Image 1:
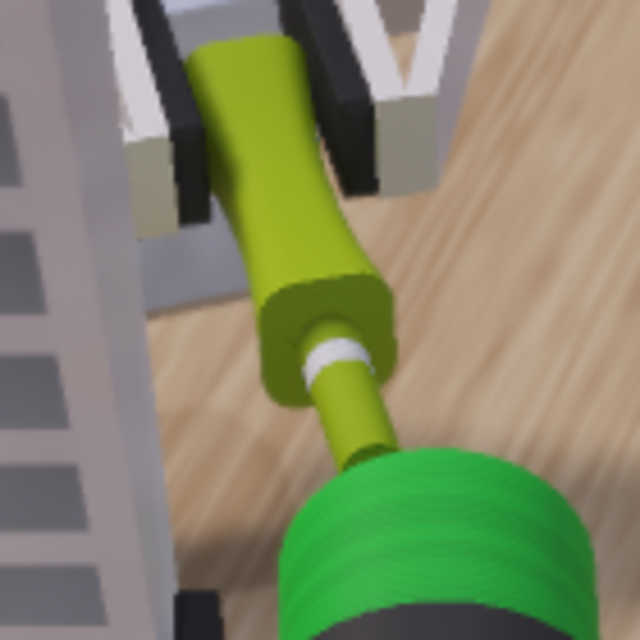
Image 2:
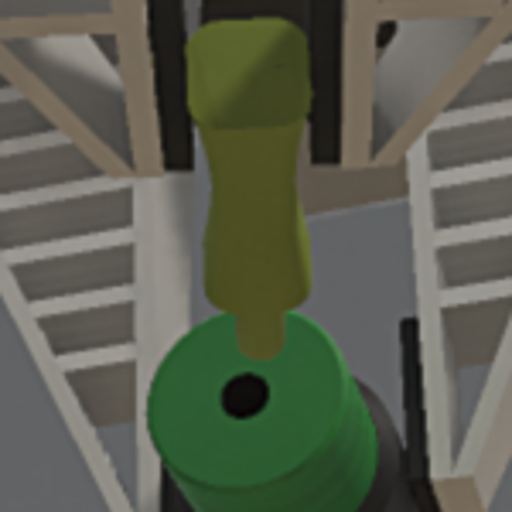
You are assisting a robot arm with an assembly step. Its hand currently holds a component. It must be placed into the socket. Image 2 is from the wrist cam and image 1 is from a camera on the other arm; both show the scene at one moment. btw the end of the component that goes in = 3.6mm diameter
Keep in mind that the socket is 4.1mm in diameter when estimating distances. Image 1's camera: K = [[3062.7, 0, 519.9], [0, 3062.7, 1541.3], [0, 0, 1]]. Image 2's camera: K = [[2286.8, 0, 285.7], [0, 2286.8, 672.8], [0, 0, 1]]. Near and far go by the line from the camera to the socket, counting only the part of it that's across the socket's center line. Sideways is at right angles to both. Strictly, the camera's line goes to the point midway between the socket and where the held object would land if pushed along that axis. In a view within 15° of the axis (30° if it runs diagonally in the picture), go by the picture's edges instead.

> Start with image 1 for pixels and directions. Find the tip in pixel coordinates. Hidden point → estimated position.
(372, 470)
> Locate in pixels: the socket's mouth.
(437, 572)
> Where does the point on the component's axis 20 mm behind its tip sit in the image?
(288, 229)
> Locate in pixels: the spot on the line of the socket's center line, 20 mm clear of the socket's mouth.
(431, 317)
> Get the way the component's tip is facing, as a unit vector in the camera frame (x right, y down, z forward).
[0.26, 0.84, -0.48]
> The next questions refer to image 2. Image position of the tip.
(260, 340)
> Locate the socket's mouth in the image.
(244, 396)
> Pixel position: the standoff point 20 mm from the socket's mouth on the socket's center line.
(170, 264)
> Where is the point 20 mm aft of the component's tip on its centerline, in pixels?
(253, 182)
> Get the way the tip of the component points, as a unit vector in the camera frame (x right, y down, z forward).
[0.01, 0.39, 0.92]
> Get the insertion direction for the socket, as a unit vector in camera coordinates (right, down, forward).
[0.24, 0.35, 0.91]
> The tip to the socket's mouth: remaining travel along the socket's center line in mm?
7.7 mm
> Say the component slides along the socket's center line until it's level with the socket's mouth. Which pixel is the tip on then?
(285, 388)
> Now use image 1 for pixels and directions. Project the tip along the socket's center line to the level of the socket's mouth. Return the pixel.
(373, 572)
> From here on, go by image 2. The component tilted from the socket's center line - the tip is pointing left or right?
left
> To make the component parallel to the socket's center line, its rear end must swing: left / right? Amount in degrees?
left, 13°
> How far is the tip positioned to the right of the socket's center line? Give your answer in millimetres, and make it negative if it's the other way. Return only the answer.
+3.1
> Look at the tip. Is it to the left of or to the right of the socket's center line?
right
